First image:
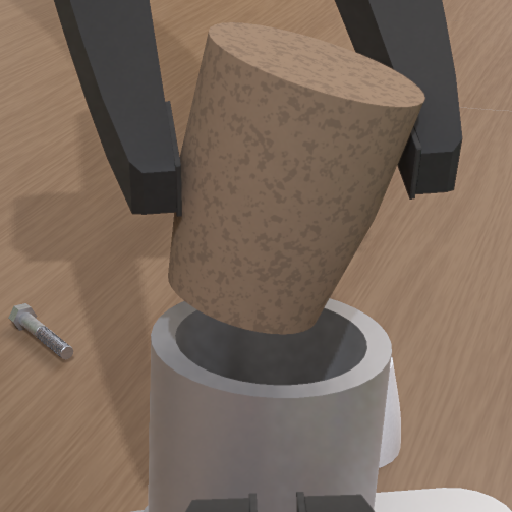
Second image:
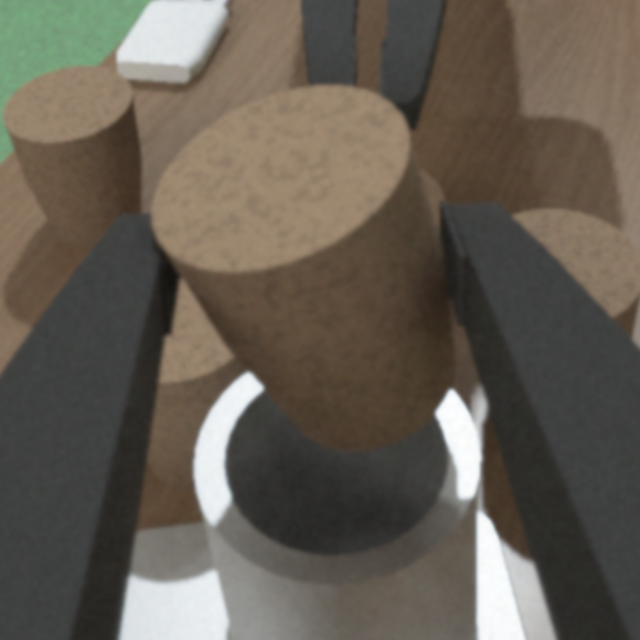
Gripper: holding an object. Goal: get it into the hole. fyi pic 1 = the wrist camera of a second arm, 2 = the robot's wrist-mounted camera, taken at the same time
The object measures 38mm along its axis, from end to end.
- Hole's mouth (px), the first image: [271, 338]
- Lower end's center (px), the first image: [243, 295]
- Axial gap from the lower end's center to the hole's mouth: 10 mm
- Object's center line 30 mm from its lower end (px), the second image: [299, 217]
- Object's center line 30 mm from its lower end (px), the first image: [301, 114]
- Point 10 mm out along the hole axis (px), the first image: [275, 282]
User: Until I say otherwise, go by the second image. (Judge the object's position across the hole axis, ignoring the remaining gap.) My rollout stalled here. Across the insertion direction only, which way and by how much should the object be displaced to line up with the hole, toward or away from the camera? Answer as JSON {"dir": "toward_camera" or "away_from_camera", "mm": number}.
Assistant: {"dir": "toward_camera", "mm": 4}
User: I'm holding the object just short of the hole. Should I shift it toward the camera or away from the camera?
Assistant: I should shift it toward the camera.
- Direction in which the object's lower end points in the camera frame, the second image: [0.33, 0.78, 0.53]
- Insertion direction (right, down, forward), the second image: [0.10, 0.82, 0.57]
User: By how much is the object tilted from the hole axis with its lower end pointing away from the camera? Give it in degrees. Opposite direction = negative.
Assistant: -1
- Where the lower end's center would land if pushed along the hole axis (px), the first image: [240, 351]
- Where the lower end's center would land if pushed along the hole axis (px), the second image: [373, 422]
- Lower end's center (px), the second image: [369, 375]
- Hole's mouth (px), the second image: [335, 451]
